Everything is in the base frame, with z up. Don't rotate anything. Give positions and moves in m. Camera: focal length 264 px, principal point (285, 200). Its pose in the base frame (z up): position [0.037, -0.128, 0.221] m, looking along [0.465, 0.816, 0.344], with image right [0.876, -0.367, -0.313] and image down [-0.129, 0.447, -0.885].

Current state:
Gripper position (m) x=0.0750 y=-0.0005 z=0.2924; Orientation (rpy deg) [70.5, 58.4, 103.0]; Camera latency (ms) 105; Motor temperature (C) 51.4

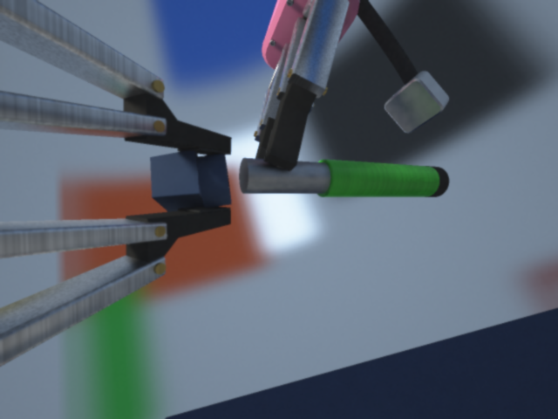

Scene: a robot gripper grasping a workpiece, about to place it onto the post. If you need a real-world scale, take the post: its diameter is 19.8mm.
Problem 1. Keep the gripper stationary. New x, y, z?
x=0.0750 y=-0.0005 z=0.2924
